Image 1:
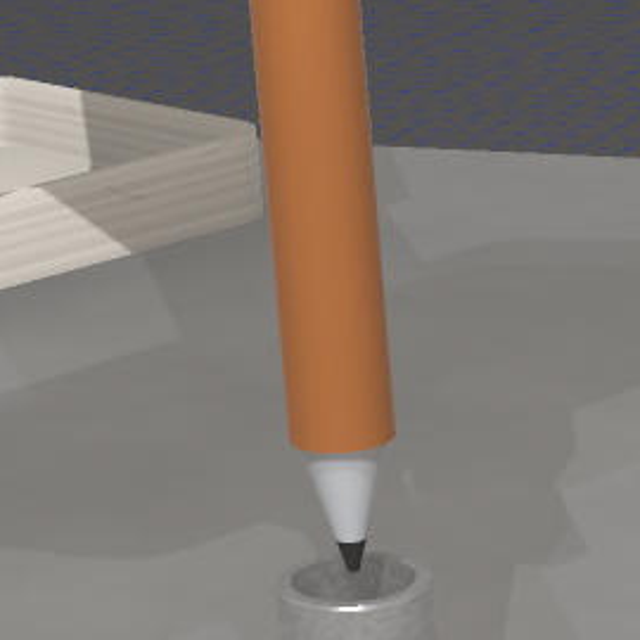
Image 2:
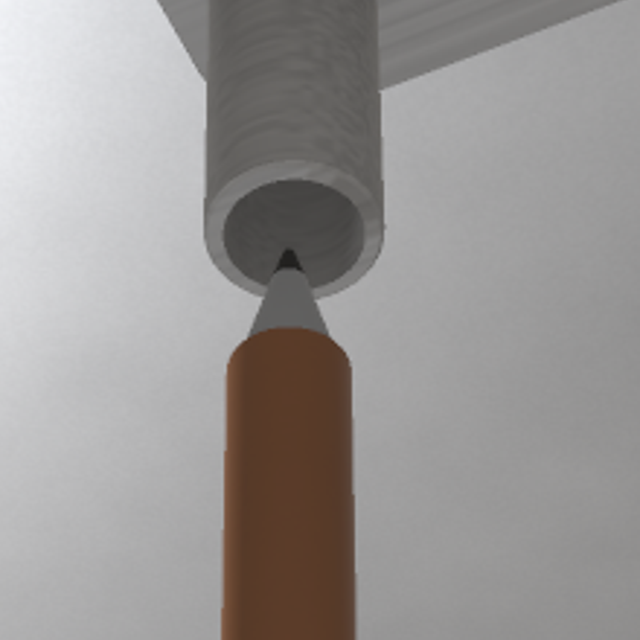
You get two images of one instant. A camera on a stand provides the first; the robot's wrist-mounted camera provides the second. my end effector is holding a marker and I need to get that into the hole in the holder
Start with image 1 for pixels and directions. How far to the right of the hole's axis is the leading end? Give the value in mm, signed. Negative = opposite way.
+0.2
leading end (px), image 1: (353, 570)
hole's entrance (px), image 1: (353, 578)
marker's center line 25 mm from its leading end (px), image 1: (335, 356)
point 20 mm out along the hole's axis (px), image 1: (339, 408)
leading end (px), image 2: (289, 253)
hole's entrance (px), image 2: (294, 236)
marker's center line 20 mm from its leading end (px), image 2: (289, 407)
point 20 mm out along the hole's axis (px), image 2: (295, 392)
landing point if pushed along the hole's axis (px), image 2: (288, 243)
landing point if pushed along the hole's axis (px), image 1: (354, 581)
